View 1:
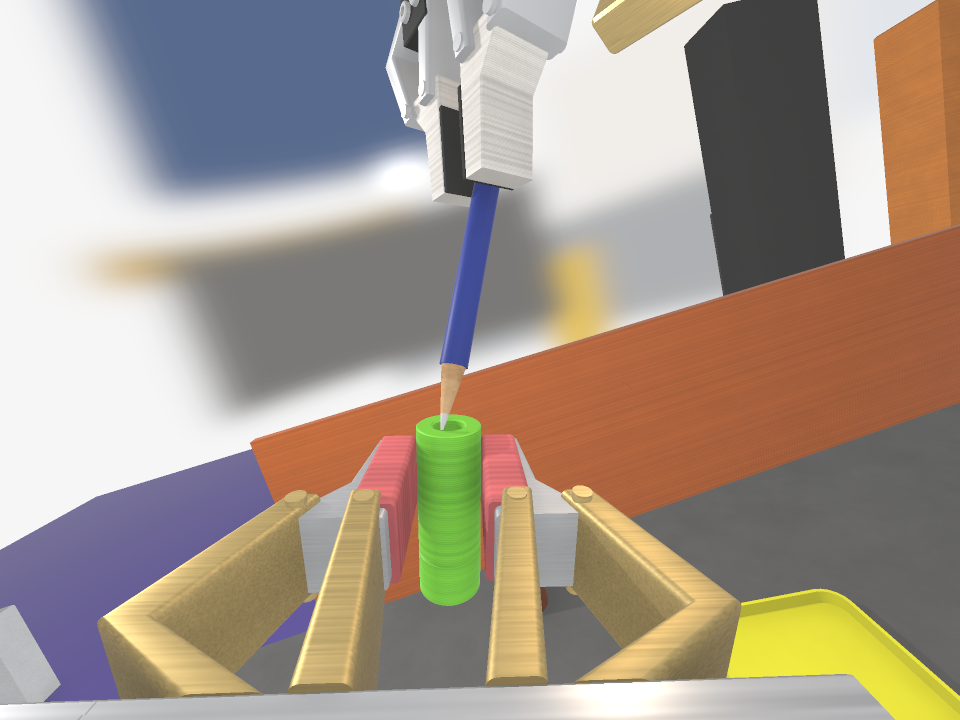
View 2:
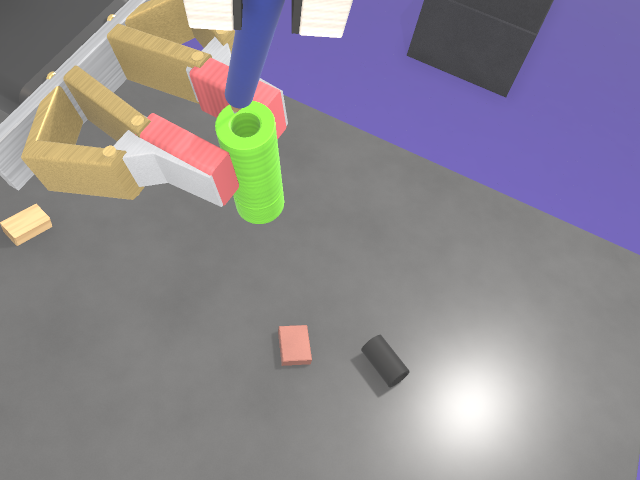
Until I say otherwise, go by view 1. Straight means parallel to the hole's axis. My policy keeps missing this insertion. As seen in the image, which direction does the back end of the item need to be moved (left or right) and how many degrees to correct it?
Left, 11 degrees

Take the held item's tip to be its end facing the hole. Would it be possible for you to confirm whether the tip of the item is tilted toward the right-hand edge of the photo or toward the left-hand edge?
It is tilted toward the left-hand edge.

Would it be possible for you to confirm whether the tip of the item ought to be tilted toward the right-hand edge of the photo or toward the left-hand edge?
It ought to be tilted toward the right-hand edge.

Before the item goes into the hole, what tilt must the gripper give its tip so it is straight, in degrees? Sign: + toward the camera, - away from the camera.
-21°

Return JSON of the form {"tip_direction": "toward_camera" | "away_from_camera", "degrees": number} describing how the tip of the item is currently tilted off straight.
{"tip_direction": "toward_camera", "degrees": 21}

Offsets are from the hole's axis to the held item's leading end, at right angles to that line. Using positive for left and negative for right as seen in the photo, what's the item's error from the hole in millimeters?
+2.1 mm

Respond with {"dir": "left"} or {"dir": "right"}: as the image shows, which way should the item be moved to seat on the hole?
{"dir": "right"}

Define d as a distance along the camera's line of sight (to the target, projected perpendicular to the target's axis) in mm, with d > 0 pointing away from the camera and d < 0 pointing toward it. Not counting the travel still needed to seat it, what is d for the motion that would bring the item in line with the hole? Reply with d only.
5.5
